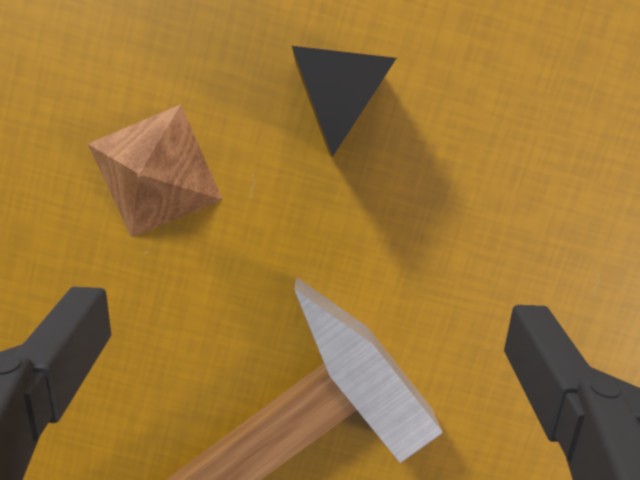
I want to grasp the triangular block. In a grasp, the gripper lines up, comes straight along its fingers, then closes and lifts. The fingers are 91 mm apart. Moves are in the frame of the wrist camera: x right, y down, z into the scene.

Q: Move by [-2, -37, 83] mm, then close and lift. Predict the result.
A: The fingers miss it, and close on air.
